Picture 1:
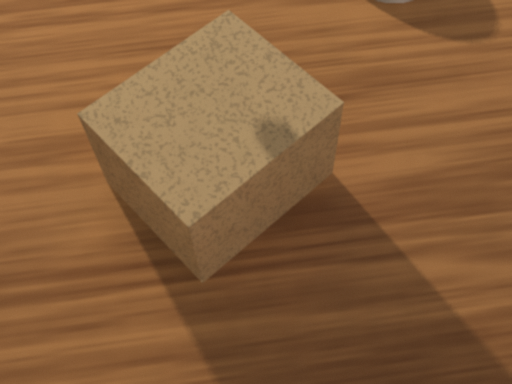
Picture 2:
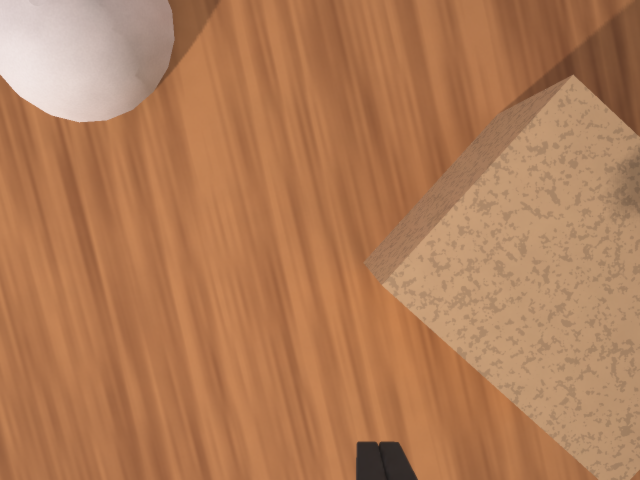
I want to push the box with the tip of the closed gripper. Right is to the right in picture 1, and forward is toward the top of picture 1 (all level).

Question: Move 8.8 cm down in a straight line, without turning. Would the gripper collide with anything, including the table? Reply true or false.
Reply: false
